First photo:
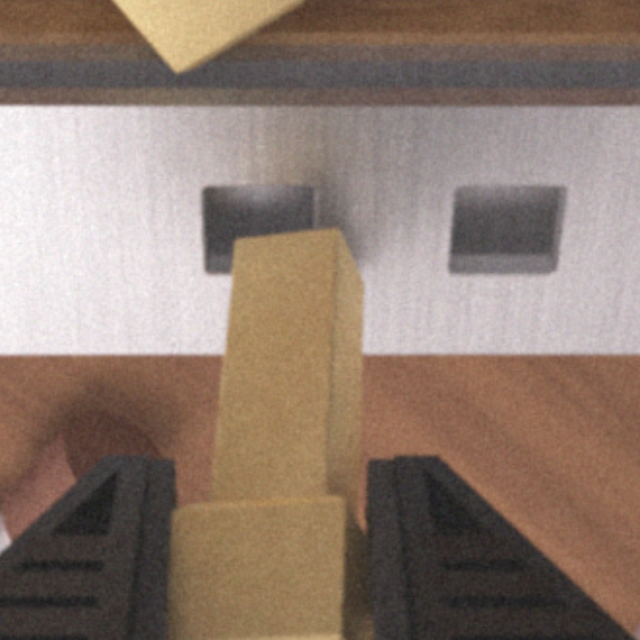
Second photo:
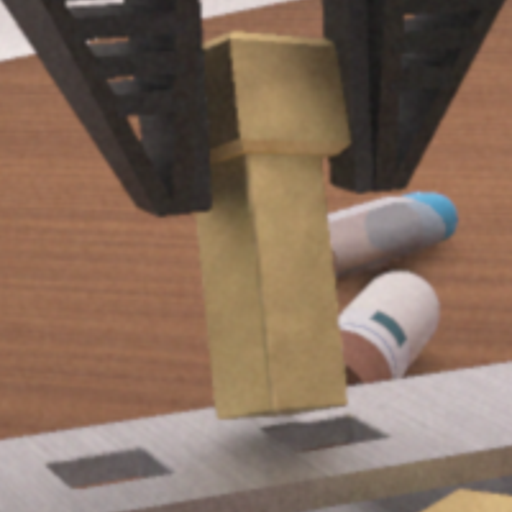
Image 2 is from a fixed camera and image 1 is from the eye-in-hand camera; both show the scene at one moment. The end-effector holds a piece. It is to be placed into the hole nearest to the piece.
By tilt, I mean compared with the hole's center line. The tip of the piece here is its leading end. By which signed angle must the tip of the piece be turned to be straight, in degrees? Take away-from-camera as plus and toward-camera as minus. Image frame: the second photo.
+19°

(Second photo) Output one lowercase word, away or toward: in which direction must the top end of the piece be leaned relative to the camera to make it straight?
toward

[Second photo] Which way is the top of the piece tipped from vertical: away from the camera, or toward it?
away

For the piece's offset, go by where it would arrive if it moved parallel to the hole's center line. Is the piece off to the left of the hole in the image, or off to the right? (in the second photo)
It's off to the left.

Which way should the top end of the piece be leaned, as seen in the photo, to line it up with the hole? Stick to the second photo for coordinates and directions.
Right
